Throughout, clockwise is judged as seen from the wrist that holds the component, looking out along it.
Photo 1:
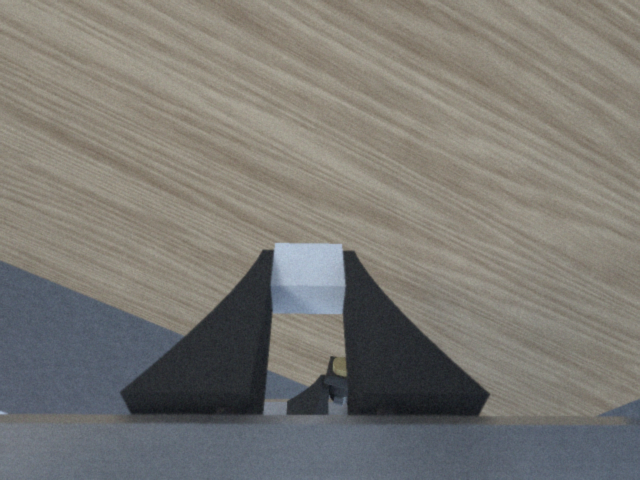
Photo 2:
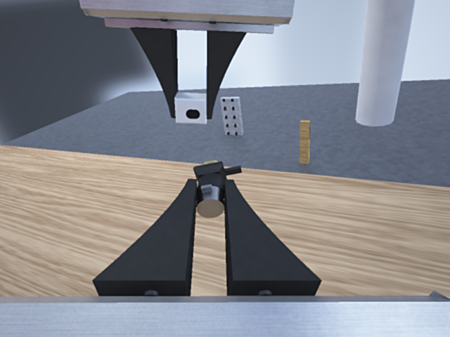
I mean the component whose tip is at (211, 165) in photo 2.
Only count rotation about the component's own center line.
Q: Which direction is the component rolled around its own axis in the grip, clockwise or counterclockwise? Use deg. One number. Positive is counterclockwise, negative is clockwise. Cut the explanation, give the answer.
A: 14.4
